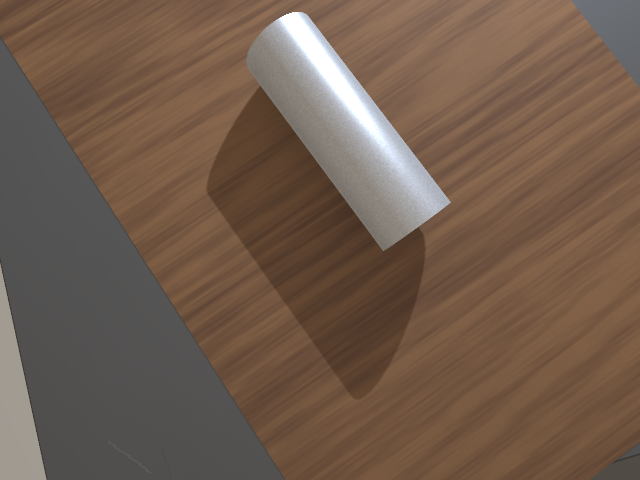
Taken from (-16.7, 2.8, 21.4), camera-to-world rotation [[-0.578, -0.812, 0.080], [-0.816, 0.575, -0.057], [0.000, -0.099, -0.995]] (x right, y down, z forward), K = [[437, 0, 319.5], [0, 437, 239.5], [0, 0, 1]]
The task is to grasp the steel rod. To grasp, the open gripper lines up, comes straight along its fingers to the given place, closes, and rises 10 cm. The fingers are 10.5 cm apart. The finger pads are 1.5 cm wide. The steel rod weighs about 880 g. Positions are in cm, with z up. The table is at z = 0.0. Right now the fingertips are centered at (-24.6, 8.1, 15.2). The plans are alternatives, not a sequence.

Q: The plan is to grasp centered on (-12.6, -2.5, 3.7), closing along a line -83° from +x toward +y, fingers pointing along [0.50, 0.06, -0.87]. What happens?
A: It slips out of the fingers as they lift.

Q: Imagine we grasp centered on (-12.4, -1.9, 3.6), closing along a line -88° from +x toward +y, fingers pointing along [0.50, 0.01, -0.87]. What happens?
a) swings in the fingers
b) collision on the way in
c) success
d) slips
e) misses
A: d

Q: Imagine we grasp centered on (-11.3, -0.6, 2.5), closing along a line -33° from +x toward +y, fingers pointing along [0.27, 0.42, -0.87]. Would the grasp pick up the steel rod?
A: No
